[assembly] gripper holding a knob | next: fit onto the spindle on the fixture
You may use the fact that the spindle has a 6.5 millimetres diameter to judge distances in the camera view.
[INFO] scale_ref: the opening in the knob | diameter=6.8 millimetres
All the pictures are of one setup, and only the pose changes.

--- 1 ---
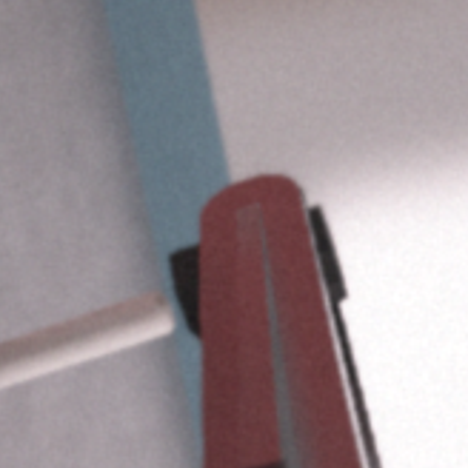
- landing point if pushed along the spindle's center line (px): [165, 303]

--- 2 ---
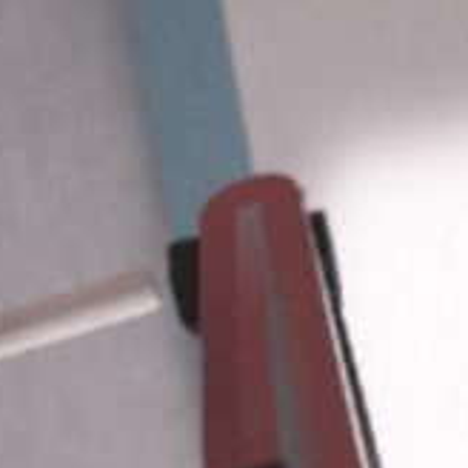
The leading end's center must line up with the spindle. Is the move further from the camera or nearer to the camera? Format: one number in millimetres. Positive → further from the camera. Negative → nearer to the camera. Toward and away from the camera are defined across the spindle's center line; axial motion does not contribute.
-1
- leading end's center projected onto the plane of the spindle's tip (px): [159, 294]

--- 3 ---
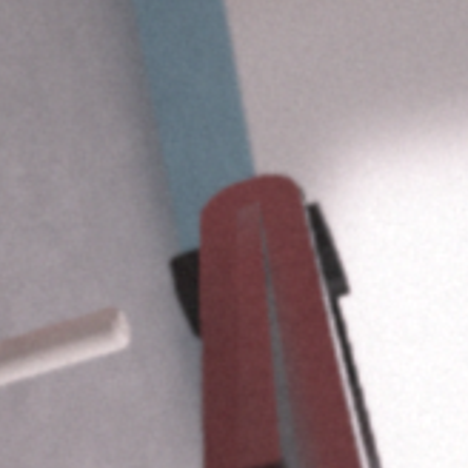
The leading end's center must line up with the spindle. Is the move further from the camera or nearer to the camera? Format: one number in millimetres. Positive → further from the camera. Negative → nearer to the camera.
4
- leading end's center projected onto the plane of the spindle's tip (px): [116, 323]

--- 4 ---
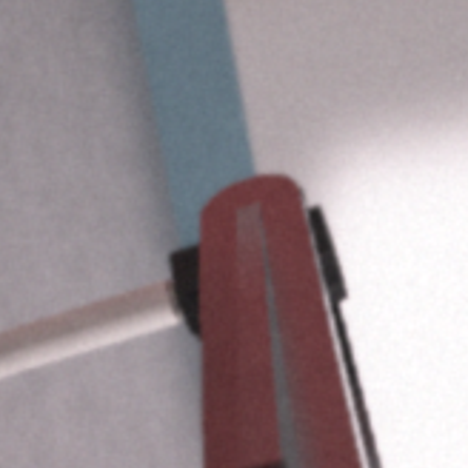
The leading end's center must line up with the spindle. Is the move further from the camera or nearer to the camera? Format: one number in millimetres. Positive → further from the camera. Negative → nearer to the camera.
0
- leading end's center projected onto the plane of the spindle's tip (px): [179, 298]

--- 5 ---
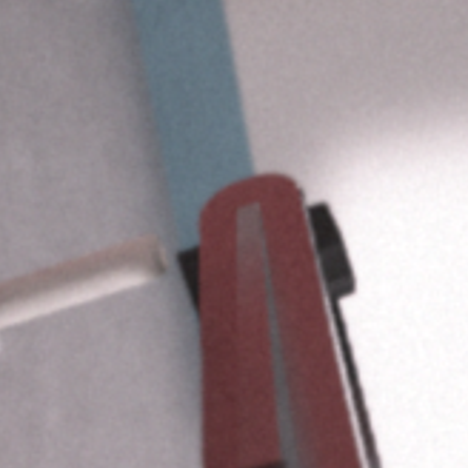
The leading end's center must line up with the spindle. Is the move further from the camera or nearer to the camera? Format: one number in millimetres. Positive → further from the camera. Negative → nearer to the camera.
3
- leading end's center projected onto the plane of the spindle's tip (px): [173, 303]

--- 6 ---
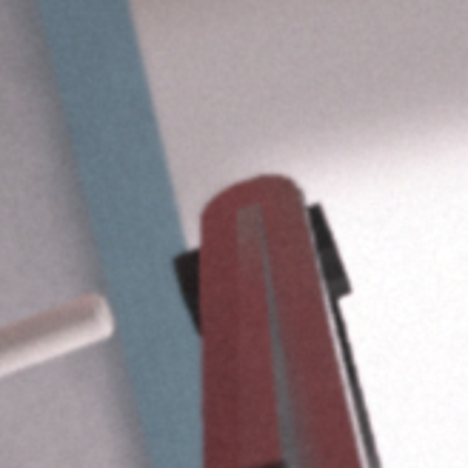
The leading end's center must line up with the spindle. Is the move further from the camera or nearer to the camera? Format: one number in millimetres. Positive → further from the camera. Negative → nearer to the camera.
-2
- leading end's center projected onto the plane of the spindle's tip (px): [115, 327]

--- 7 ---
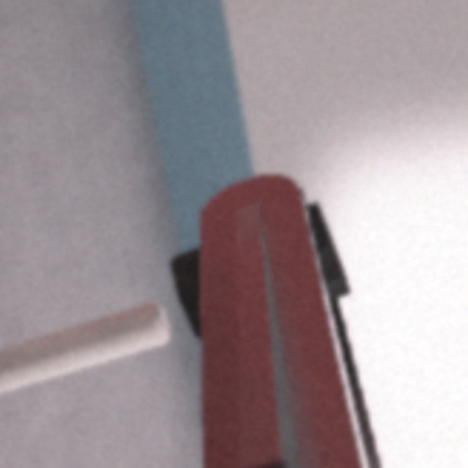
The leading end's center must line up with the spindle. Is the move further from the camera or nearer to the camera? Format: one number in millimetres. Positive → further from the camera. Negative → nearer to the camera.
4
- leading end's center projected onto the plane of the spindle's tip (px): [155, 311]

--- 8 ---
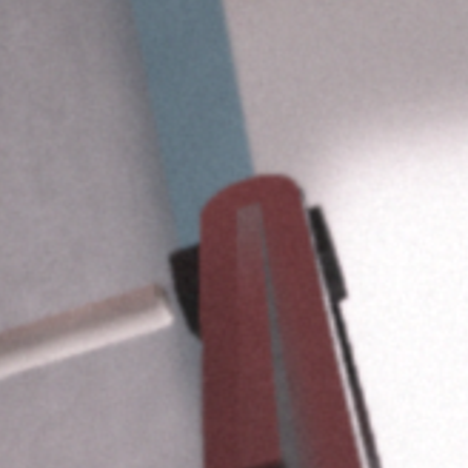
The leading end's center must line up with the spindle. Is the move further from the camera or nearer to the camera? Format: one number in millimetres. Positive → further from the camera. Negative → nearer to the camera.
0
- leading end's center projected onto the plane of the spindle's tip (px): [167, 302]
